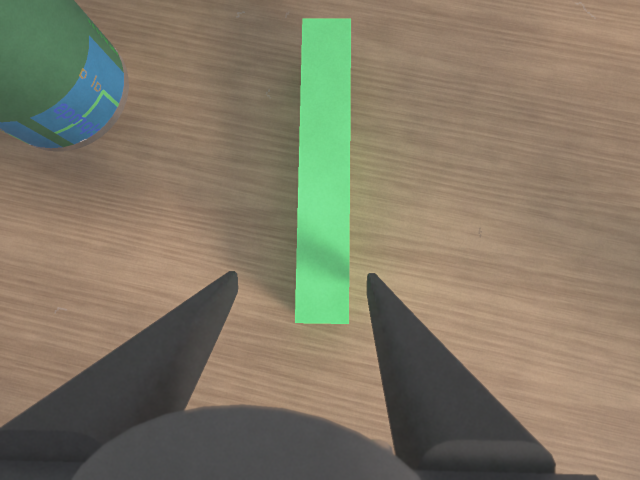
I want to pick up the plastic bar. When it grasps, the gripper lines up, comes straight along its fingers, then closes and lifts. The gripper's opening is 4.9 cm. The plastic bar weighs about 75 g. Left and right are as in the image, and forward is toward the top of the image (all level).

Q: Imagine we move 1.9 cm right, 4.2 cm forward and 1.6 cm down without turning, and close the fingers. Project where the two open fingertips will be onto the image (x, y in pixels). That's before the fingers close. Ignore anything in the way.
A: [291, 185] and [405, 186]

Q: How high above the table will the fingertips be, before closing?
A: 2.0 cm

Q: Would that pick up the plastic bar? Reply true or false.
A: true
